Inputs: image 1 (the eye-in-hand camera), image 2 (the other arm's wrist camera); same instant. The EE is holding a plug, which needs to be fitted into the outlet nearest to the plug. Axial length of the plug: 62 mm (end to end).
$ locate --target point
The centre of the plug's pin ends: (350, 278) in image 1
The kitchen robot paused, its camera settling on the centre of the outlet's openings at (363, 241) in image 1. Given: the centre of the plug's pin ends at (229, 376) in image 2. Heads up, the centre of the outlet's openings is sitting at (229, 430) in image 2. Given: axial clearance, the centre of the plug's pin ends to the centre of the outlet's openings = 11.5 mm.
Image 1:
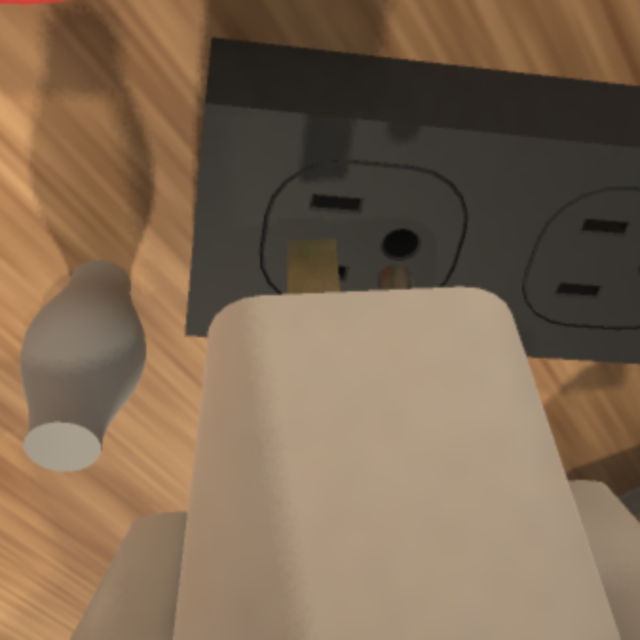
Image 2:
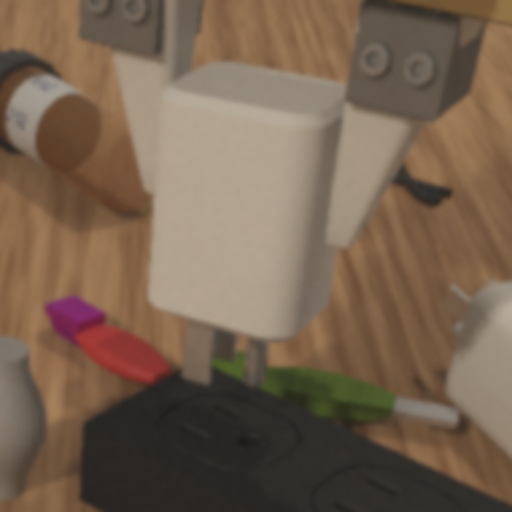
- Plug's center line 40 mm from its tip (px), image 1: (377, 549)
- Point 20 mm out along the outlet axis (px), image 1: (380, 336)
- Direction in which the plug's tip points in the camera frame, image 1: [-0.03, -0.55, 0.84]
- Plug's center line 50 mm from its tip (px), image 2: (254, 148)
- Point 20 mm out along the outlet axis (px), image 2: (240, 351)
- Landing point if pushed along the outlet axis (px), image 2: (223, 420)
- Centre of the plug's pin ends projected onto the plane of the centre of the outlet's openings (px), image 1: (343, 227)

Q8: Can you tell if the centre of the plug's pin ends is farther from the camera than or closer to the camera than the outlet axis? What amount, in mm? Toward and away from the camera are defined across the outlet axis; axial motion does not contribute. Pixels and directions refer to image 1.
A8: Closer, 3 mm

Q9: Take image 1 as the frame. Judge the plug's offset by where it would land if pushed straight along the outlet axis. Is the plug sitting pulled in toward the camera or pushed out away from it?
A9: Pulled in toward the camera, 3 mm.

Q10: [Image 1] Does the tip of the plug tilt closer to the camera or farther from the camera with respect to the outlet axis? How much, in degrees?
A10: Farther, 1 deg

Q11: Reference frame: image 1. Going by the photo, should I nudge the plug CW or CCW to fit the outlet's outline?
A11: Nudge it 10° CW.

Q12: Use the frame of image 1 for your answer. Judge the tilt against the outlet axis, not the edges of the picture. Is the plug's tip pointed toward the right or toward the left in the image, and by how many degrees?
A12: Toward the right, 2°

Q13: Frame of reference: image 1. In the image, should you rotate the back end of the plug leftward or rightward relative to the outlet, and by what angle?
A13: Rightward, 2°

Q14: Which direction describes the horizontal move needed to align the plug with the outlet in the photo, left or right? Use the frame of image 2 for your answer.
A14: Right

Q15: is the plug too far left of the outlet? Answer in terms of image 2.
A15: yes

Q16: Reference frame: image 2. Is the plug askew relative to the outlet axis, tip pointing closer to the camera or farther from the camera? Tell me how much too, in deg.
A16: Closer, 1 deg

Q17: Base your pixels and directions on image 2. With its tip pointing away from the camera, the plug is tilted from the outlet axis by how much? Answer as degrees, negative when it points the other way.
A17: -1
